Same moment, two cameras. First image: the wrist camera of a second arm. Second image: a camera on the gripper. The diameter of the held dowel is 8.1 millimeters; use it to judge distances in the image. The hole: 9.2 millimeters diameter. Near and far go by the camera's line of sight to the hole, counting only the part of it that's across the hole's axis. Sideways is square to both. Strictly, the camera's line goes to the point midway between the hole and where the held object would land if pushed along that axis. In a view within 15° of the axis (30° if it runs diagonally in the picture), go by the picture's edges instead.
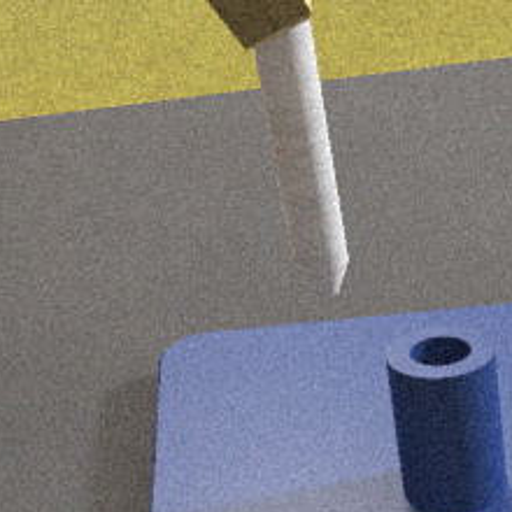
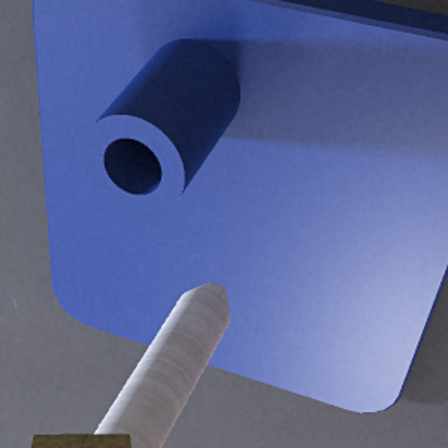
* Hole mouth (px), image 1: (440, 351)
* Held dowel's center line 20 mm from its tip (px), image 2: (166, 376)
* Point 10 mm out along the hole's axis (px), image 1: (433, 289)
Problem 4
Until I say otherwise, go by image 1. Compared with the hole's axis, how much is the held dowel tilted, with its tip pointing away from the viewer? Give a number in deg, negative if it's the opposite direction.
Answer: 5
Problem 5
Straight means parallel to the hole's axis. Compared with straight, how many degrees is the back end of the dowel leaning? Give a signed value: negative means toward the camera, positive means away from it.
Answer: -5°
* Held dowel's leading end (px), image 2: (214, 293)
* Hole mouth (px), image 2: (132, 167)
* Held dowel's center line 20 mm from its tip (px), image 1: (304, 169)
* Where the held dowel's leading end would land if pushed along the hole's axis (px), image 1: (329, 315)
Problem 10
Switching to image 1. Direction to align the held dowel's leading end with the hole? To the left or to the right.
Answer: Right
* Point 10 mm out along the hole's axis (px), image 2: (103, 205)
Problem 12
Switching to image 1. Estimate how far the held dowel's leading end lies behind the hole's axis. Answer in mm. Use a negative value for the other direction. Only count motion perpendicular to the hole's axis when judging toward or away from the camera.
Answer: 15.1
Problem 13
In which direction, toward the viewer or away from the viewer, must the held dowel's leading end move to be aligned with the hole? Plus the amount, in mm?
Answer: Toward, 15.1 mm
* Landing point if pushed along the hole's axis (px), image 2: (224, 277)
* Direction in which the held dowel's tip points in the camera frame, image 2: [0.40, -0.65, 0.65]
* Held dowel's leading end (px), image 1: (325, 290)
